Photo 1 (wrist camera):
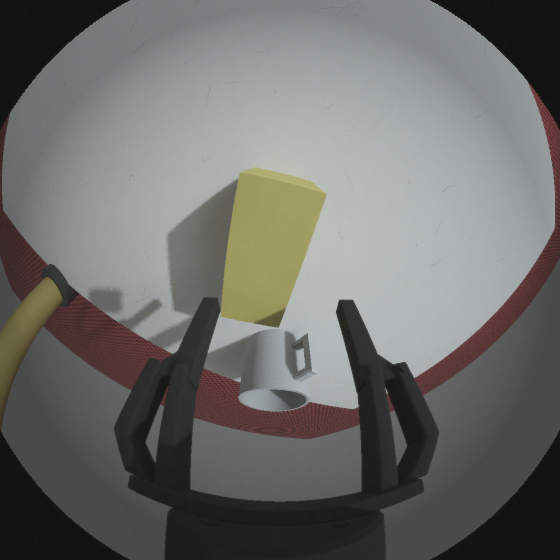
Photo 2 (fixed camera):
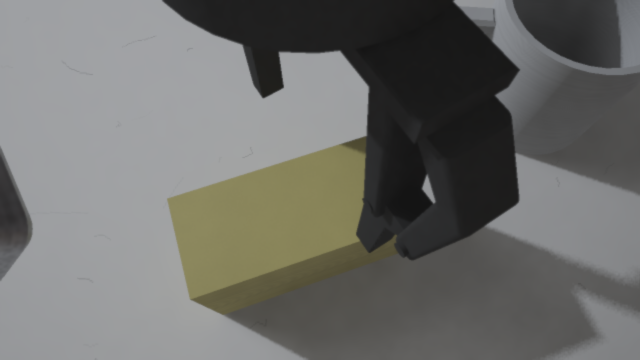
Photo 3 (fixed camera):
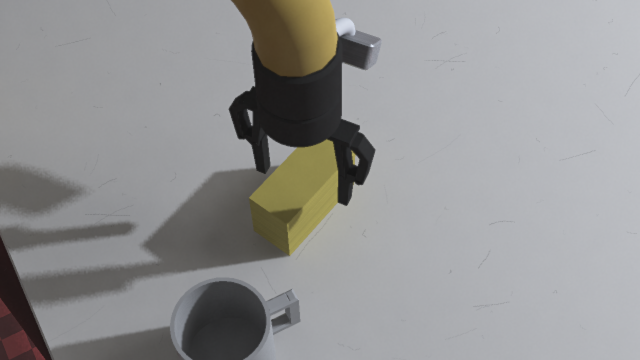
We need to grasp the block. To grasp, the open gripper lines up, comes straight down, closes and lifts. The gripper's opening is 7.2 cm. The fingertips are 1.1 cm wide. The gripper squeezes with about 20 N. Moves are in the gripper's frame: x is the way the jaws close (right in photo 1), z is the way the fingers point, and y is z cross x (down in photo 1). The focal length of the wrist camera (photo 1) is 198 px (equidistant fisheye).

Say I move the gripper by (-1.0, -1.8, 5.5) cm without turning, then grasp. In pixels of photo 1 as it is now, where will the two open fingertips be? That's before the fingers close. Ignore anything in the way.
(221, 240) and (312, 241)

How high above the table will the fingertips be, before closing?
2.3 cm

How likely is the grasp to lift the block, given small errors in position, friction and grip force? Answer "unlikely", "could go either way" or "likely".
likely
